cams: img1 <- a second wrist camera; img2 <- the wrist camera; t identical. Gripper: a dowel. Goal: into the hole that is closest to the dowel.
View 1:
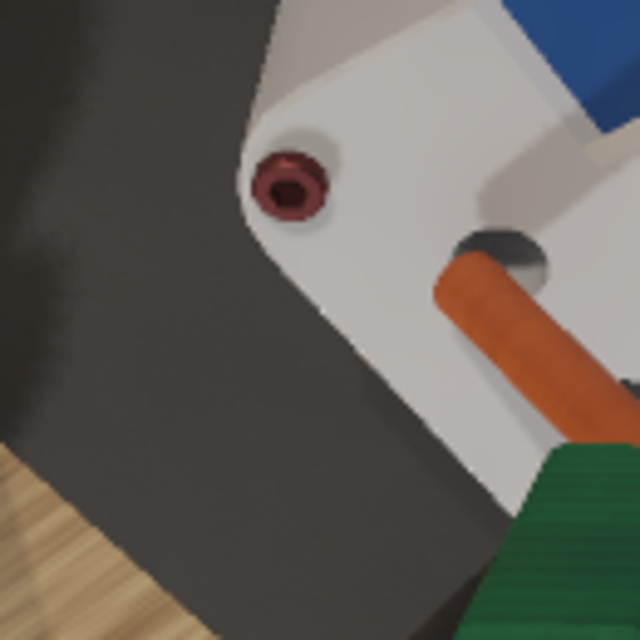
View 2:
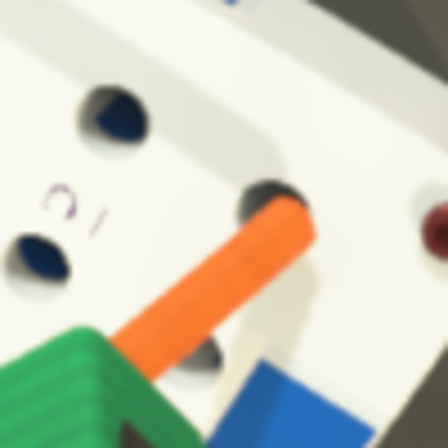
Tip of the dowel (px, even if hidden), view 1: (462, 280)
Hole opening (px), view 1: (499, 267)
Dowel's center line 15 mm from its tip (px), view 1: (579, 396)
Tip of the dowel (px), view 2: (296, 221)
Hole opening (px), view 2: (273, 217)
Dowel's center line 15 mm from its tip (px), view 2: (184, 315)
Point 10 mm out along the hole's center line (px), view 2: (254, 257)
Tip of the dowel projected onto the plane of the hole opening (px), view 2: (300, 212)
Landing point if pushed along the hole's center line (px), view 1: (464, 260)

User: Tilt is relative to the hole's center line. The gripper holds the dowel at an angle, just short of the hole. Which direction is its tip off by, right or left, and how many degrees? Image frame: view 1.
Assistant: Left, 34 degrees

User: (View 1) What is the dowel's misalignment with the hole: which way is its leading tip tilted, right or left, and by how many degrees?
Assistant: Left, 34 degrees

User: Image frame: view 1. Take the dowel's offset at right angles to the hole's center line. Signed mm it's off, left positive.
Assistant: 2 mm

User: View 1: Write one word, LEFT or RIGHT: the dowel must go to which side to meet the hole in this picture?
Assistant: RIGHT

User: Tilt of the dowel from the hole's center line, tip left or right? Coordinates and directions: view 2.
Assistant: Right

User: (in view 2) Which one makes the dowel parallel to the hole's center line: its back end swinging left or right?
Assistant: Right
